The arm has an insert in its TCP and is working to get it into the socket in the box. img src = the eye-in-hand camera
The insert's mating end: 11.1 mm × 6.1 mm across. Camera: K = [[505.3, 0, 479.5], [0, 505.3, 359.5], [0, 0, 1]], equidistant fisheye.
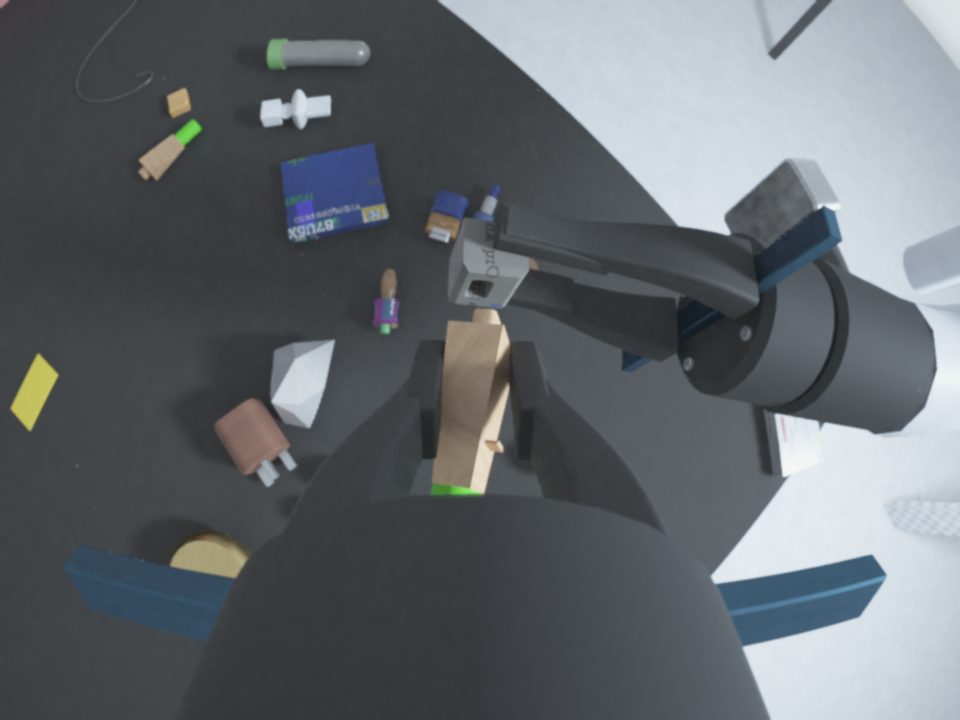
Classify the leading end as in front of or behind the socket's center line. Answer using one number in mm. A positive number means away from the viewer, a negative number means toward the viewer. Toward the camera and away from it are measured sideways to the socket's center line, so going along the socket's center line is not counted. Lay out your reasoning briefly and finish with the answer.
Leading end at (488,318), socket at (479,289)
Gap along the axis ≈ 13.4 mm
Pushed straight in, it lands at (488,274)
Its miss has a component of 15.5 px toward the viewer
Scale that way ≈ 1.56 px/mm
Offset = 15.5 / 1.56 = 9.9 mm
Answer: -9.9

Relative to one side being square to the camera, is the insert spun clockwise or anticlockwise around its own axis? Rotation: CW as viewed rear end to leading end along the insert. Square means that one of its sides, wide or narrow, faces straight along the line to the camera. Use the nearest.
anticlockwise

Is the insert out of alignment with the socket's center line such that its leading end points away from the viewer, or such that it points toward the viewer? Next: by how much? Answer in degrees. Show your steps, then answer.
If it were straight, the insert would be seen about 67° from end-on
It's seen about 64° from end-on
Its rear end leans 67 - 64 = 3° toward the viewer, so its leading end points away from the viewer
Answer: 3 degrees away

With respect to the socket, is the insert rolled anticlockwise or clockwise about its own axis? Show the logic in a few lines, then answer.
Across its leading end, its midline runs from (477,317) to (498,318)
Matched to the socket, that would run from (477,315) to (498,320)
So it's rolled about 24° anticlockwise
Answer: anticlockwise

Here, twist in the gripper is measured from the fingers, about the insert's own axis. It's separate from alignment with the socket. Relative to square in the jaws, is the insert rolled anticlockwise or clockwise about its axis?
anticlockwise

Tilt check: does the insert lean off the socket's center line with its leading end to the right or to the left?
right

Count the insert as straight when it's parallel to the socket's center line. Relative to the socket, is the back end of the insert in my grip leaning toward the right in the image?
No
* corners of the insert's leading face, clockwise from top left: (474,308), (495,309), (501,327), (481,326)
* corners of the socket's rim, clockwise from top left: (472,279), (494,282), (485,298), (464,296)
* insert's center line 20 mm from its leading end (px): (476,387)
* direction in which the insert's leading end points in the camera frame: [0.16, -0.92, 0.36]
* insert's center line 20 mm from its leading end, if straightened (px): (487,390)
